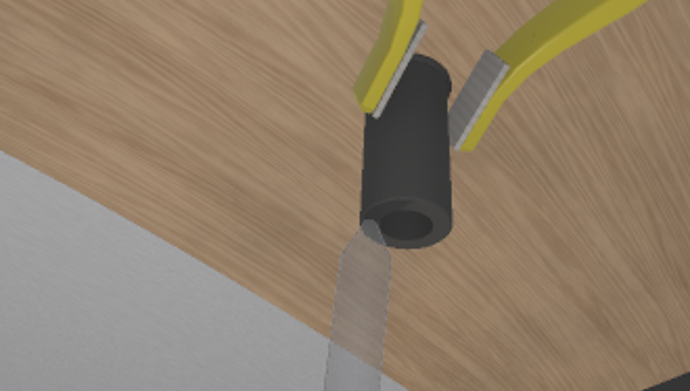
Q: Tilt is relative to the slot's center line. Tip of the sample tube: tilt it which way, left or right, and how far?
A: 3° to the left

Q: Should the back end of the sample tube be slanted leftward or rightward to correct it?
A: It should be slanted rightward.

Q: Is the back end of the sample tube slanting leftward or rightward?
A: It slants leftward.

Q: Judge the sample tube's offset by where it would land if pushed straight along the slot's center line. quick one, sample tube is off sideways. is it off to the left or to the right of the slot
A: to the left

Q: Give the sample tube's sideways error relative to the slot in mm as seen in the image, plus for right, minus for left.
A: -8.6 mm
